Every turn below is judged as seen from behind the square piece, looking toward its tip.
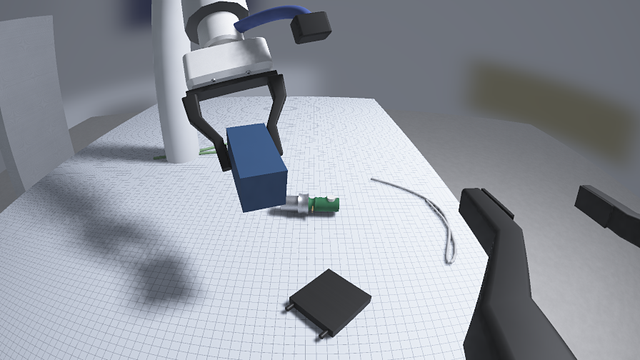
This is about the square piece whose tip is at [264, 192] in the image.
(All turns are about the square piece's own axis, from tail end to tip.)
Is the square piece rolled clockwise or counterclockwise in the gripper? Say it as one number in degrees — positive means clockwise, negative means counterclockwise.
-8
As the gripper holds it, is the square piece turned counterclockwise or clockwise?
Counterclockwise
